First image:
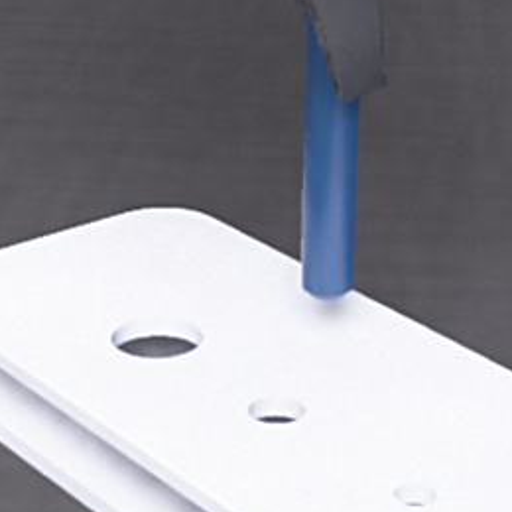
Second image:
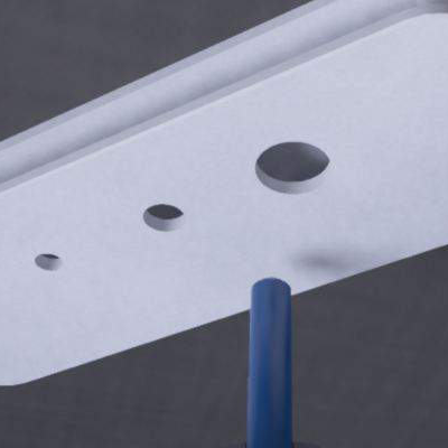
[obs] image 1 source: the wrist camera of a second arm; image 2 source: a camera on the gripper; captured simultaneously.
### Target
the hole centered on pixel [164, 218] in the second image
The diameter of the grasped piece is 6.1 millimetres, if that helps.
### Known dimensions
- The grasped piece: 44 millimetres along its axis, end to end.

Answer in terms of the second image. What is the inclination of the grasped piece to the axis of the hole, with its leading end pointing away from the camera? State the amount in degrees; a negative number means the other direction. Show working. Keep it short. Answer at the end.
If it were straight, the grasped piece would be seen about 54° from end-on
It's seen about 54° from end-on
Its back end leans 54 - 54 = 0°
=> 0
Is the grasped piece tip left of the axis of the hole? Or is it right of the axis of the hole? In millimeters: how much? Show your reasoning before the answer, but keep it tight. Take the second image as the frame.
Leading end at x=271, y=285, hole at x=164, y=218
Gap along the axis ≈ 6.0 mm
Pushed straight in, it lands at x=271, y=254
Its miss has a component of 109.5 px right
Scale that way ≈ 6.49 px/mm
Offset = 109.5 / 6.49 = 16.9 mm
=> Right, 16.9 mm
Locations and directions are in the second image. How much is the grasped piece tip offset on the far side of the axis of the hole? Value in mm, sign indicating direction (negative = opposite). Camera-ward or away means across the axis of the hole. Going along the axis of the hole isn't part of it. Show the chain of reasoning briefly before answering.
The second image: leading end at x=271, y=285, hole at x=164, y=218
The first image: leading end at x=327, y=292, hole at x=276, y=410
Let g be the gap along the axis, d the offset away from the second image's camera, and s the offset to the right in the second image
s ≈ 16.9 mm
In the second image it looks 8.4 mm out along the axis: 0.77 g + 0.64 d - 0.05 s = 8.4
In the first image it looks 5.7 mm across the axis (right is positive): 1.0 d - 0.09 s = 5.7
Solving: g = 6.0 mm, d = 7.2 mm
=> 7.2
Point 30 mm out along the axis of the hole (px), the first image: x=280, y=152
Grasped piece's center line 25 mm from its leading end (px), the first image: x=332, y=86
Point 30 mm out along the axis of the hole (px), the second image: x=141, y=400
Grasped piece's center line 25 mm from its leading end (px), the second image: x=269, y=440
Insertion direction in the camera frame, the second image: [0.00, -0.69, 0.72]
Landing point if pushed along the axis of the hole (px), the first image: x=325, y=338
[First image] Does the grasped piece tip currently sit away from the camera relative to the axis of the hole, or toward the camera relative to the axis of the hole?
Away
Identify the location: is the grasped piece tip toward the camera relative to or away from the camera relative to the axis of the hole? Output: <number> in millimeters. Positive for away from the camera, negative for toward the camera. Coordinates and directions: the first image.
17.5
